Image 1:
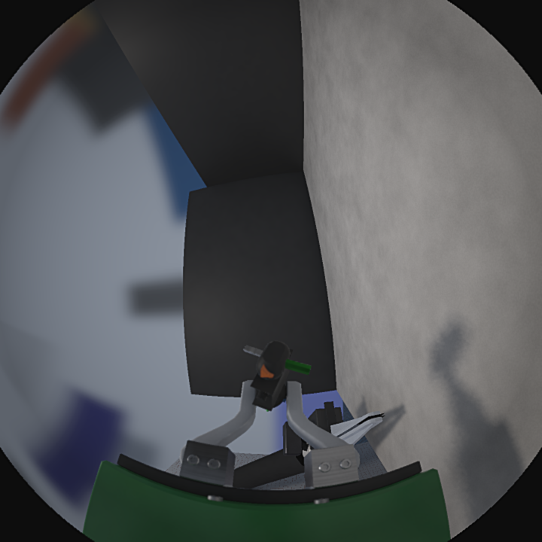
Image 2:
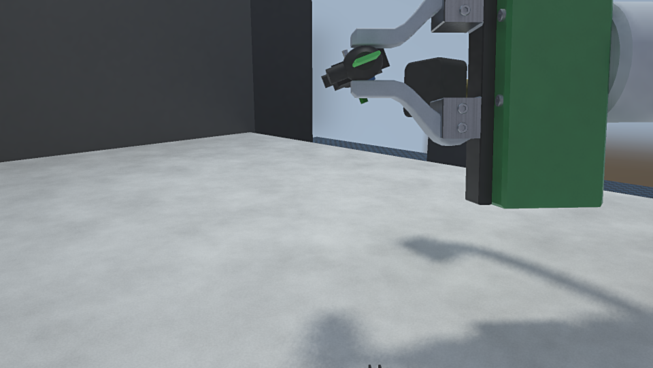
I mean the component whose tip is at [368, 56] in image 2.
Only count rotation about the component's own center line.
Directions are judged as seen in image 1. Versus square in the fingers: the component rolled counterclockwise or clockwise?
clockwise

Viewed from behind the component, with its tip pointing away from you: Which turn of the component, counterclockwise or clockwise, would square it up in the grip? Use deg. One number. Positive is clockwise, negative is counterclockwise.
-21
